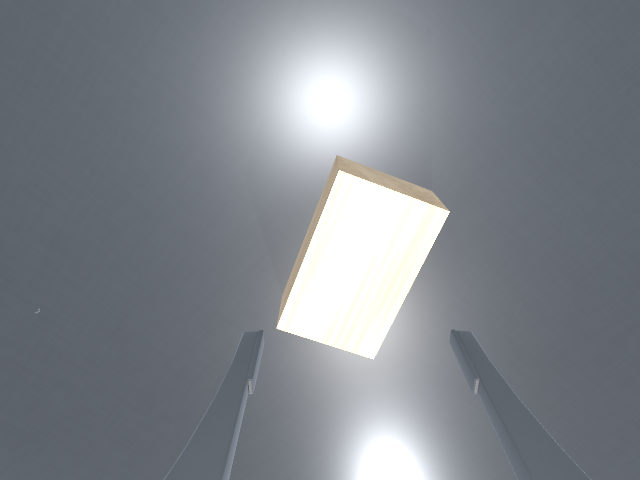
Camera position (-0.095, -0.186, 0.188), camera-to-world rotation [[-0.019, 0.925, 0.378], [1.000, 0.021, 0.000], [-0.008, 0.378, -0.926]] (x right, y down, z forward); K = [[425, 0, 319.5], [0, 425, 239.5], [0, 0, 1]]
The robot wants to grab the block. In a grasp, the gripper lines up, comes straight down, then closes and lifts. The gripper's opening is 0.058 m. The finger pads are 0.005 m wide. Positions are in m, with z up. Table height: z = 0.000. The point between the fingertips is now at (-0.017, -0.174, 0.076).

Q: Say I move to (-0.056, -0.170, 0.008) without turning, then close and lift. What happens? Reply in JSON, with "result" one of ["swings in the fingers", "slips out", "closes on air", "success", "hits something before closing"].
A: {"result": "slips out"}

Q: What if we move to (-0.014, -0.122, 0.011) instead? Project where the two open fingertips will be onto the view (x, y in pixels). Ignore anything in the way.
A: (397, 260) and (524, 260)

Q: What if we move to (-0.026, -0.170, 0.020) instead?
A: (290, 242) and (426, 242)
